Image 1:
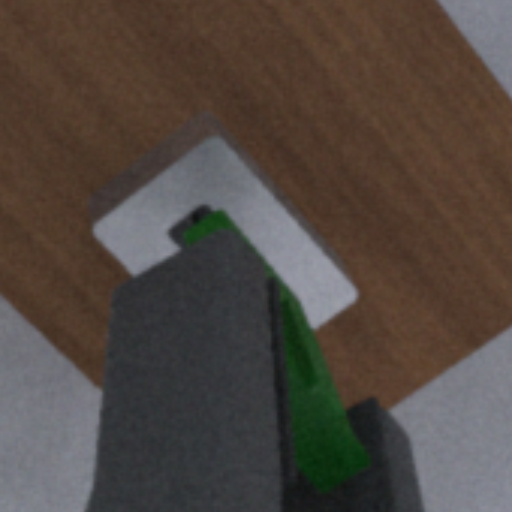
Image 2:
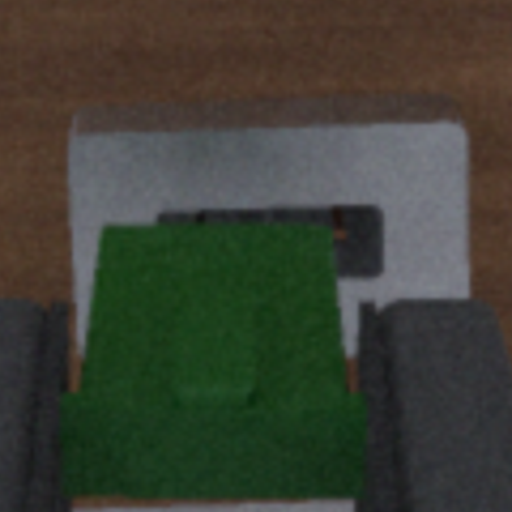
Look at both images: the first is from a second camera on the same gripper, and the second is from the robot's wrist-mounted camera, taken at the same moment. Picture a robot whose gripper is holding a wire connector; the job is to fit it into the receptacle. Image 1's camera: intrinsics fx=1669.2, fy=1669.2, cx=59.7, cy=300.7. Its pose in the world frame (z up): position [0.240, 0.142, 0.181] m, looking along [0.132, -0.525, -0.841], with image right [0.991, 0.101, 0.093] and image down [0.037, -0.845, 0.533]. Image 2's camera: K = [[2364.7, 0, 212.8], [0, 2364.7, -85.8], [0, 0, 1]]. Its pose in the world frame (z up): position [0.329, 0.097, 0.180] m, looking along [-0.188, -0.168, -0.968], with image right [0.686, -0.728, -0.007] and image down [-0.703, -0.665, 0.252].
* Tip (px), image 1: x=242, y=267
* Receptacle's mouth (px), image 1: x=228, y=263
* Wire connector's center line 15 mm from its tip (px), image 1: x=270, y=346
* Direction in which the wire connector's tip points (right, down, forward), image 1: [-0.09, -0.53, 0.84]
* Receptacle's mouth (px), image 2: x=270, y=245
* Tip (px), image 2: x=216, y=257
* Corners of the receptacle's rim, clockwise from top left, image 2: x=154, y=211, x=383, y=204, x=384, y=278, x=158, y=285
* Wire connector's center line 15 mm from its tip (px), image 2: x=214, y=354
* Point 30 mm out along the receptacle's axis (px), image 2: x=278, y=443
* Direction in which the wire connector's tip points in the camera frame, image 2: [0.01, -0.25, 0.97]
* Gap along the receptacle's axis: 8.5 mm
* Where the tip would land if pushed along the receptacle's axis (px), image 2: x=216, y=210
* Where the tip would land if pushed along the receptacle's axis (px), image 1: x=228, y=227

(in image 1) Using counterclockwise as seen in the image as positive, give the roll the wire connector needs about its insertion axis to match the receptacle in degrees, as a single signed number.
2

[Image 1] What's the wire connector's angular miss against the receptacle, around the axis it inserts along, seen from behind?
2 degrees clockwise

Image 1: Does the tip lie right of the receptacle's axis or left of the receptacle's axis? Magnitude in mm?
1.3 mm right

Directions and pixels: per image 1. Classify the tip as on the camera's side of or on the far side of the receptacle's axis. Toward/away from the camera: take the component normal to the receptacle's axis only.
Camera's side

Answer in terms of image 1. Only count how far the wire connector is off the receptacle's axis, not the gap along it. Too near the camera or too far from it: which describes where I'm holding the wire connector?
Too near the camera.
